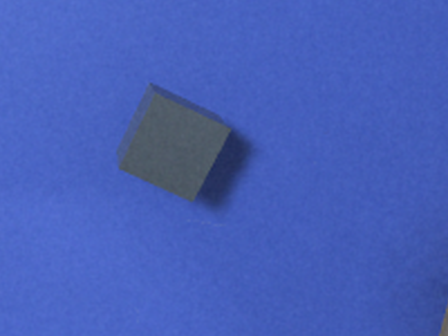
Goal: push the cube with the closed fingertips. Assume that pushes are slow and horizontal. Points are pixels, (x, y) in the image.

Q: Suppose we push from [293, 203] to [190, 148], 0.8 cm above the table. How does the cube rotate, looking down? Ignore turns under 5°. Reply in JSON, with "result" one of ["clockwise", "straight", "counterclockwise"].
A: {"result": "straight"}
